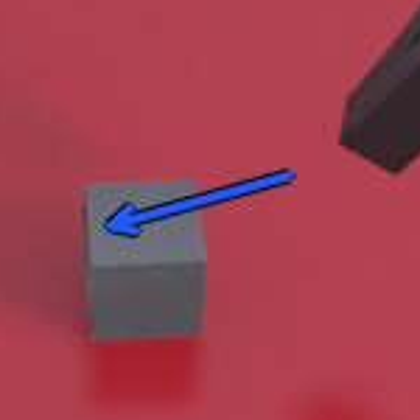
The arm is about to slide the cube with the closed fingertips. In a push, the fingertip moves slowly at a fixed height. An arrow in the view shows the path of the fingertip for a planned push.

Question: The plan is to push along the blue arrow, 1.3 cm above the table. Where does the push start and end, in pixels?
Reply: From (288, 176) to (111, 225)

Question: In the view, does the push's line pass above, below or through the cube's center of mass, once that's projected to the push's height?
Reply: Above it

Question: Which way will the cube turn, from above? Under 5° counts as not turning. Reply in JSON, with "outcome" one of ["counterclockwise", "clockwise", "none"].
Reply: {"outcome": "counterclockwise"}
